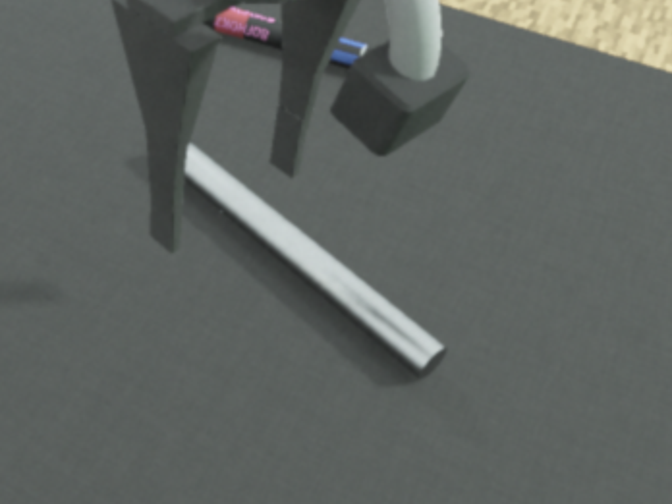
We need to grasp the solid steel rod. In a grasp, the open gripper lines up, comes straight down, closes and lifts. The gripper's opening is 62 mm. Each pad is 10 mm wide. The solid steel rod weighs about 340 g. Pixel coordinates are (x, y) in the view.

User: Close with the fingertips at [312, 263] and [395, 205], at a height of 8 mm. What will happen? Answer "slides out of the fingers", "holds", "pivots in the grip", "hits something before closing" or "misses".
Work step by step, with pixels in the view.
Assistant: Way in: a finger hits the solid steel rod at [323, 258].
Answer: hits something before closing
